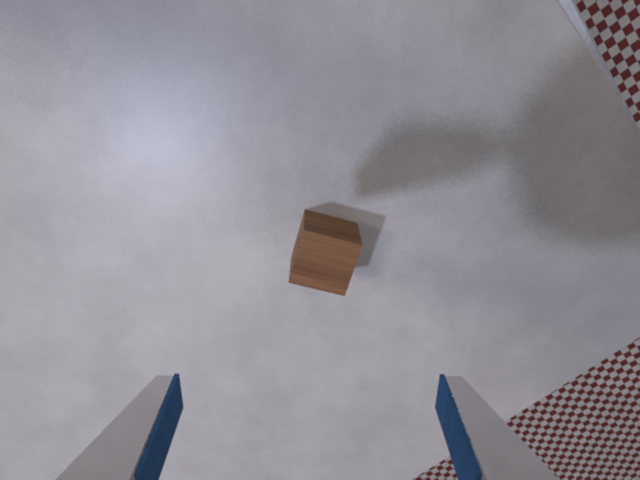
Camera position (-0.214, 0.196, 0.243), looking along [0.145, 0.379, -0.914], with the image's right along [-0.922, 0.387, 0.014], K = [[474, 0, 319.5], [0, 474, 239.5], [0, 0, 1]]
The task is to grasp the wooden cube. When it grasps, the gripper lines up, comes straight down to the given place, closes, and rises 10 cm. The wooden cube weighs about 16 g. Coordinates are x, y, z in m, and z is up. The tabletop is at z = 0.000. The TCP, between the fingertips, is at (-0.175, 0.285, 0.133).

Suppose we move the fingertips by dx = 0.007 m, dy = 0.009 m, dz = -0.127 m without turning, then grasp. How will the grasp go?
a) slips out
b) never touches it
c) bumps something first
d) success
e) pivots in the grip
d
